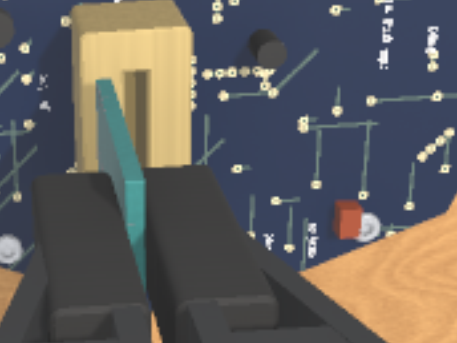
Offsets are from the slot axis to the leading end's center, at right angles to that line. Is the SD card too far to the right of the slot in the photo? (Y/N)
N
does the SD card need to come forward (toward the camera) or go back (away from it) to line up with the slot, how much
back, 2.6 mm
